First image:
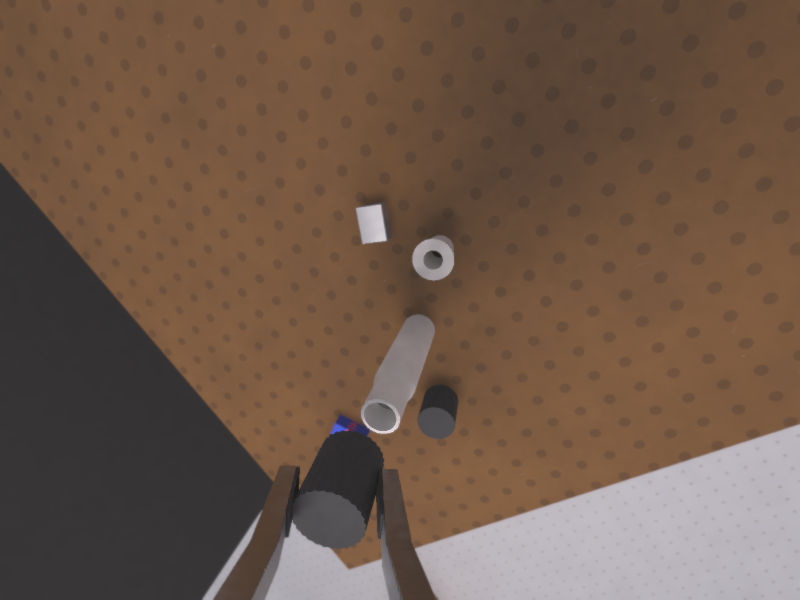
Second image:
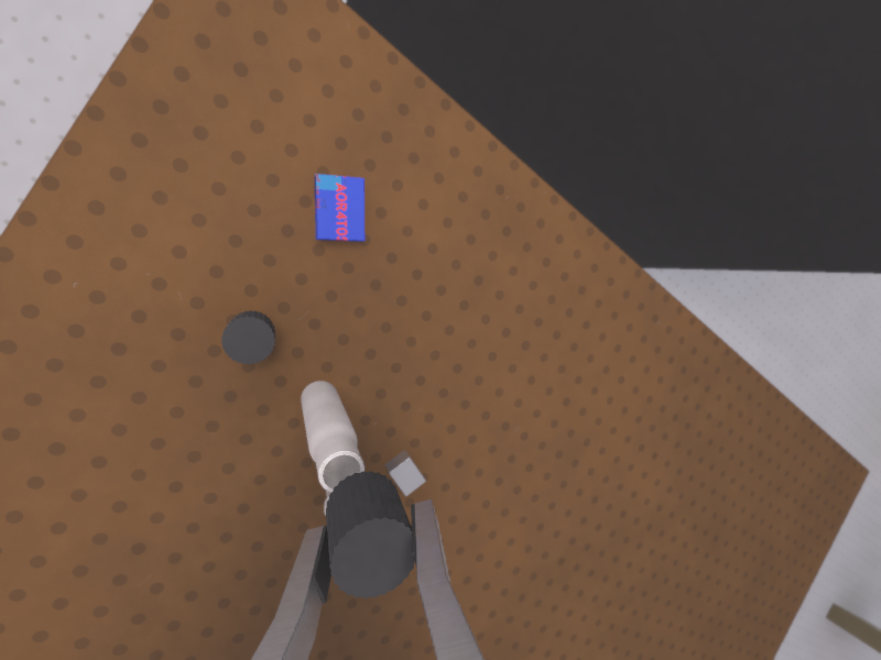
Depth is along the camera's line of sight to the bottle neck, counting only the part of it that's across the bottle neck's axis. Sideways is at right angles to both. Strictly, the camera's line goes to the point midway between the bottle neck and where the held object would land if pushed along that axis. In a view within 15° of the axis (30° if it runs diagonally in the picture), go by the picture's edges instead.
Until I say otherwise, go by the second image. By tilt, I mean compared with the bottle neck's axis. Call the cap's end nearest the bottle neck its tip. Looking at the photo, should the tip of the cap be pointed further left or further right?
It should be pointed further left.

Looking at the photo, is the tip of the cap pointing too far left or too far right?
It's pointing too far right.

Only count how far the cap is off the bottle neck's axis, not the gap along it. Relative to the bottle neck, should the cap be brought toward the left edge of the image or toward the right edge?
It should be brought toward the left edge.

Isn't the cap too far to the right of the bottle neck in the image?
Yes

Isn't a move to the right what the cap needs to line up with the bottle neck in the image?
No
